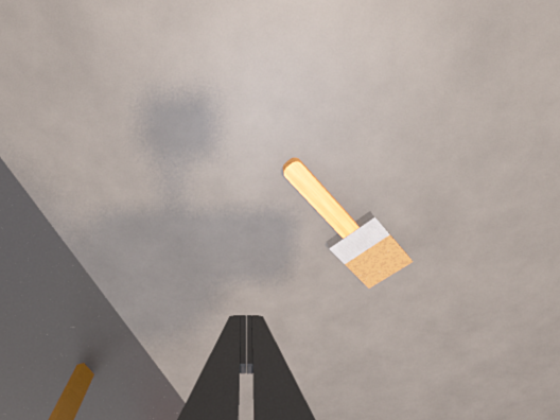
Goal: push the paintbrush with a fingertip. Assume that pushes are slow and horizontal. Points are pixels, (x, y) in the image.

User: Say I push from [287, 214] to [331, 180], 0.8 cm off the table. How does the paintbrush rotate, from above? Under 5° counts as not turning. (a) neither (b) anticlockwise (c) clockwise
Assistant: c
